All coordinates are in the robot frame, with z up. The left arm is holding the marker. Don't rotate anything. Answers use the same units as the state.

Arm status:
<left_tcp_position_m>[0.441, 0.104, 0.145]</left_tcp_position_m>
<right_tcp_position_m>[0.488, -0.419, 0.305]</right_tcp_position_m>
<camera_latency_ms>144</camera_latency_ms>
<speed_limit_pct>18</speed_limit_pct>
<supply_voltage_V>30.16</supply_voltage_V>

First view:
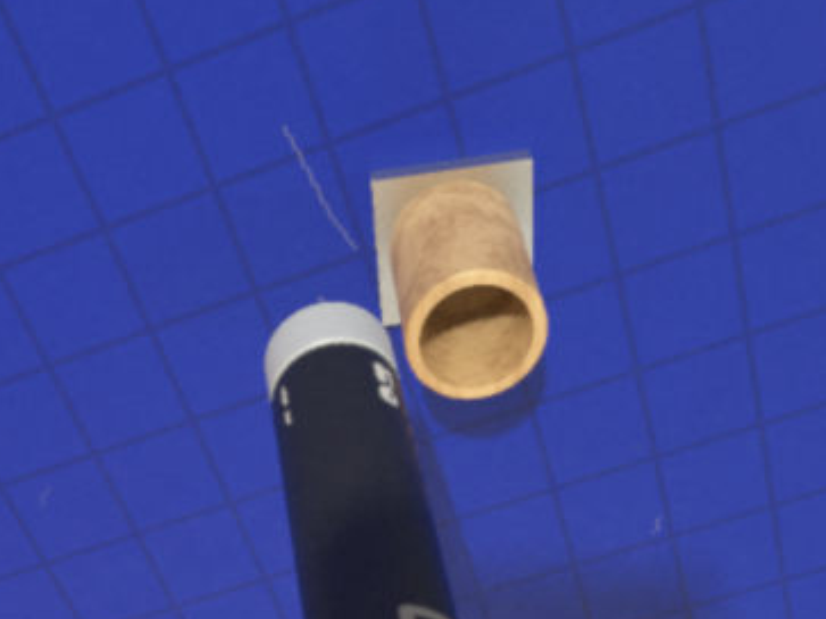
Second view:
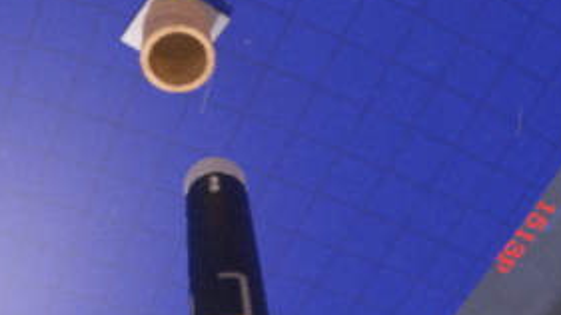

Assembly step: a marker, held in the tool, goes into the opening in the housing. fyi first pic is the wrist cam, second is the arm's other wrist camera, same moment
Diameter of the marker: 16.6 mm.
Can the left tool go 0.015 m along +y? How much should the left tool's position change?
[0.000, 0.015, 0.000]

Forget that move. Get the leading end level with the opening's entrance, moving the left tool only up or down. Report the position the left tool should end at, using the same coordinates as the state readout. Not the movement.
[0.441, 0.104, 0.118]
